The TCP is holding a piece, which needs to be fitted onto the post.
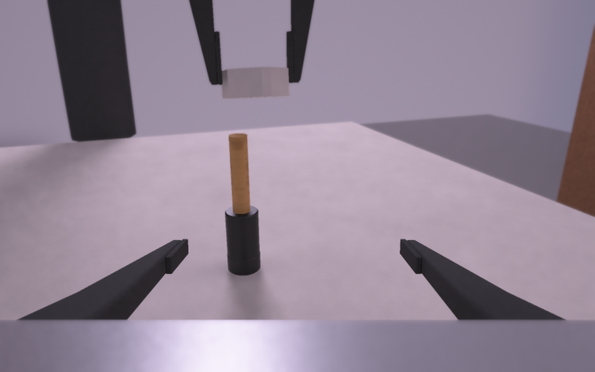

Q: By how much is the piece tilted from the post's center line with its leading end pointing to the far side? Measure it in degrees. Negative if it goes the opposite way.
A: -8

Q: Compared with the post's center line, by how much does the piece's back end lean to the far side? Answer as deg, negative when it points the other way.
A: 8

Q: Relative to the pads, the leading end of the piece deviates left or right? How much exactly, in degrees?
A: 1° right

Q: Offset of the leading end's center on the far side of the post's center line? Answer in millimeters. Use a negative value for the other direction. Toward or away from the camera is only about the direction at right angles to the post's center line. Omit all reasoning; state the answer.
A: 23

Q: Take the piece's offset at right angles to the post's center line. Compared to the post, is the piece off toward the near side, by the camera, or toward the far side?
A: Toward the far side, 23 mm.

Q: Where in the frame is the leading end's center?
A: (256, 97)

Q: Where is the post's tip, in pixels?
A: (237, 135)

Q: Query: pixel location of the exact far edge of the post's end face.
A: (238, 133)

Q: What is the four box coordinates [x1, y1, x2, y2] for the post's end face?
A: [228, 133, 247, 137]

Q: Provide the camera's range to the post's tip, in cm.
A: 20.6 cm

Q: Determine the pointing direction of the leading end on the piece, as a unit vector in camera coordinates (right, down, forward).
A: [0.04, 0.98, 0.20]

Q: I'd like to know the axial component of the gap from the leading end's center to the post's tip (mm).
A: 14

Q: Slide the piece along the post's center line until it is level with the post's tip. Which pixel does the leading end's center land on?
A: (257, 125)

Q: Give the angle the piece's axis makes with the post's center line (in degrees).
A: 8
